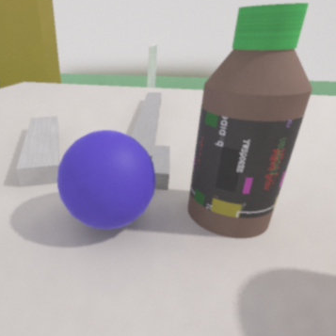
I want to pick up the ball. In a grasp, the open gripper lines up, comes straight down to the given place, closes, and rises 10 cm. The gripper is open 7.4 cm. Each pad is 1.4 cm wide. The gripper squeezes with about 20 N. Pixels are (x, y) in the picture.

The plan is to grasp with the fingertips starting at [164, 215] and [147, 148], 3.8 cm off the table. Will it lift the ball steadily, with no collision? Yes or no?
No
